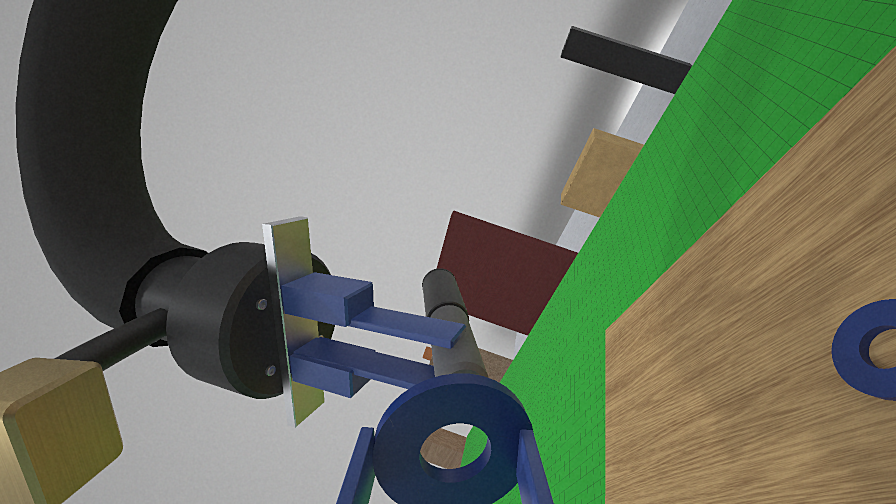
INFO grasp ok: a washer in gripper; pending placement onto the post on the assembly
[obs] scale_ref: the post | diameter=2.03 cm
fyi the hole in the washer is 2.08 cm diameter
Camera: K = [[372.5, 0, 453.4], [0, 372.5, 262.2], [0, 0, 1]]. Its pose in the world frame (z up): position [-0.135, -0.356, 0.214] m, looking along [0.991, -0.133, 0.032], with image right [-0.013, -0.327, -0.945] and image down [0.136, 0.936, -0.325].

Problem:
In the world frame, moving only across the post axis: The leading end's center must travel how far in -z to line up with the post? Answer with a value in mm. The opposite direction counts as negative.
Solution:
7
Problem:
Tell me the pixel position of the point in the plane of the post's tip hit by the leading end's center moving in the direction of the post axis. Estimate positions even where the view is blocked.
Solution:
(444, 385)
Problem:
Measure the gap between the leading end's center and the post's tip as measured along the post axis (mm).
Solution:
28 mm
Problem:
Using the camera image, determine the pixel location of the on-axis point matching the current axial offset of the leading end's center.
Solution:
(476, 443)
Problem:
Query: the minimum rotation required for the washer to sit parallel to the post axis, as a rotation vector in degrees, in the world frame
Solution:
[0, 1, 0]
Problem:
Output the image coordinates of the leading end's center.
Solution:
(453, 441)
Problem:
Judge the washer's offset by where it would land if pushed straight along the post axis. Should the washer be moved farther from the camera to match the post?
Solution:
Yes
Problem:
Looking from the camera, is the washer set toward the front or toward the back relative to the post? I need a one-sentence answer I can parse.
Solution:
It is set toward the front.
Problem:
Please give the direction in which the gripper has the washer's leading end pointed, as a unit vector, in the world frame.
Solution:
[0.90, -0.35, 0.25]
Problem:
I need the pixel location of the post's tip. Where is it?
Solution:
(463, 388)
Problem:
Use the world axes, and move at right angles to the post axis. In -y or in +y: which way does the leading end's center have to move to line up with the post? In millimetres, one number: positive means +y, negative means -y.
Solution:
-1
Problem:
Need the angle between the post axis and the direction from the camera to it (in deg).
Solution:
36°
